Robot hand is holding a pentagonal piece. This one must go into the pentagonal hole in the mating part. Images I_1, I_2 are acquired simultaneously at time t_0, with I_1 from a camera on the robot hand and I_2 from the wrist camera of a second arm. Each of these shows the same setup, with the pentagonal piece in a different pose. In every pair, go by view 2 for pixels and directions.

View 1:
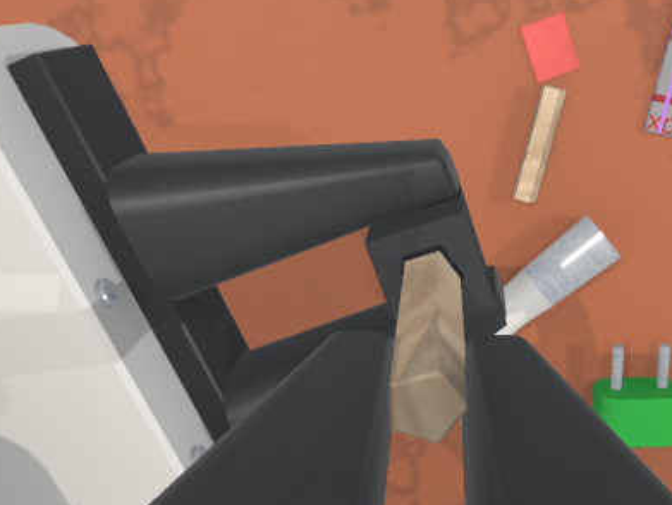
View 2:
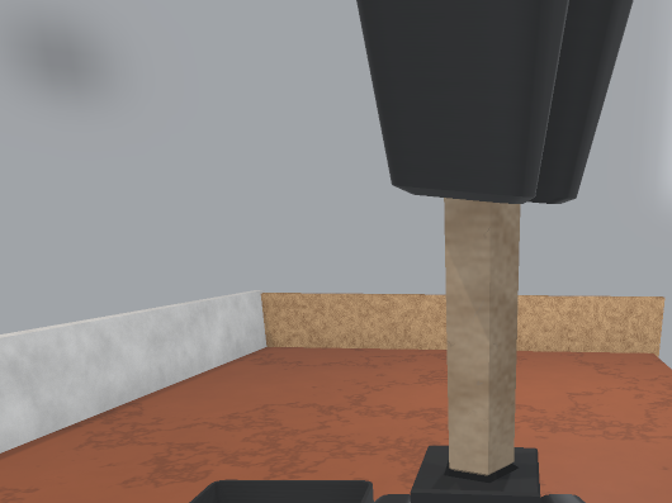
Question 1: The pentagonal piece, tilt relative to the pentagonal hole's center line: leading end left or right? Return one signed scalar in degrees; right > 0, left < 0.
0

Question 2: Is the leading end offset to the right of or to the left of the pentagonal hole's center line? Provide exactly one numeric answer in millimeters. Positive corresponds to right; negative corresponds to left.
0.0

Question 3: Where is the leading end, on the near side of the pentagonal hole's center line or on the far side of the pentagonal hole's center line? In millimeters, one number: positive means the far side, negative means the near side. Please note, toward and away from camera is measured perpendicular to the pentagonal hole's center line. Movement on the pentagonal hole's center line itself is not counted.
0.0

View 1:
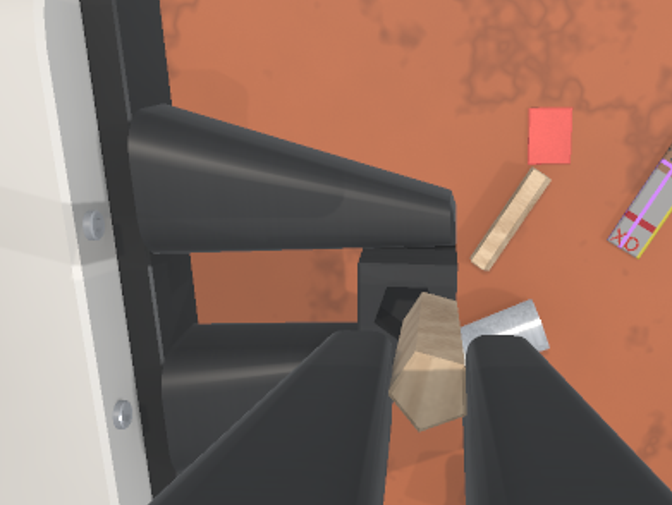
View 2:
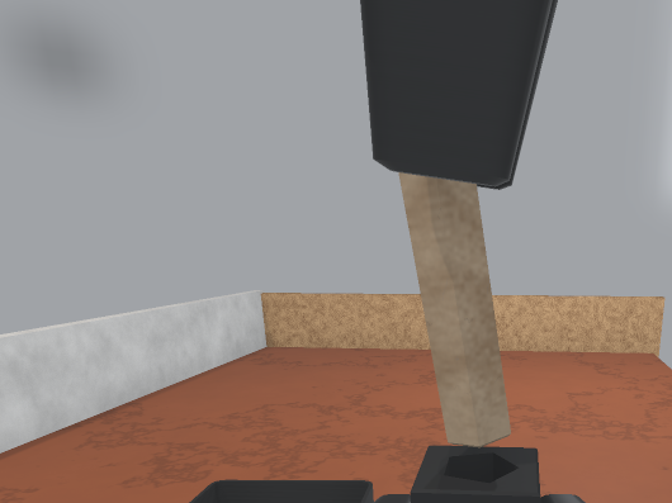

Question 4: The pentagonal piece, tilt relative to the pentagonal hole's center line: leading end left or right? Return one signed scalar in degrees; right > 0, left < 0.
+9

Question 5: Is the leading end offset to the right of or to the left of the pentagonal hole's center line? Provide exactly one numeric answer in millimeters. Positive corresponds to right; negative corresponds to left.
+0.1

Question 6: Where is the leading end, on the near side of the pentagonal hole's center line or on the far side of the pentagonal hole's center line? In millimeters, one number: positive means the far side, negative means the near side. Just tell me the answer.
+4.5

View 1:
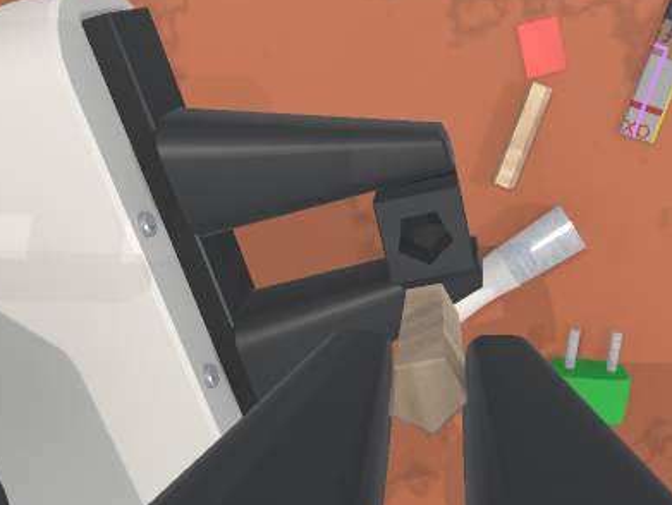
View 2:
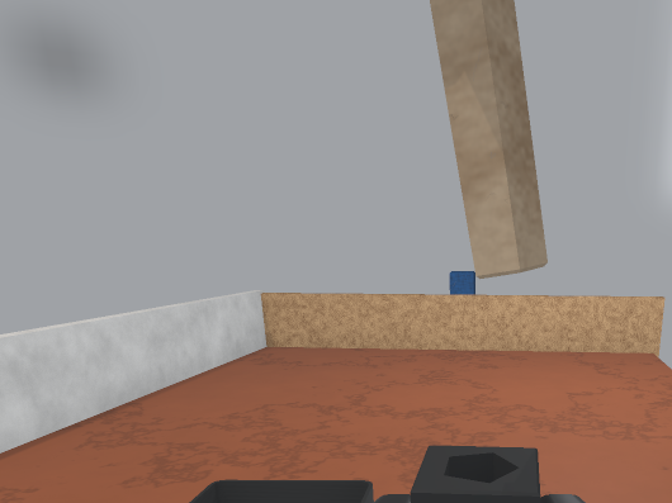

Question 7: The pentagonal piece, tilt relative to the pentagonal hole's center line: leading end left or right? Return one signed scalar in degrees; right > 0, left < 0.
+10

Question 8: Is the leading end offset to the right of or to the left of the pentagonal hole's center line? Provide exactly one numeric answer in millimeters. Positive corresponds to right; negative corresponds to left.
+3.8

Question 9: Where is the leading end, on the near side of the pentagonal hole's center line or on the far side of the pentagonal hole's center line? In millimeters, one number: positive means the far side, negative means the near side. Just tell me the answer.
+0.2
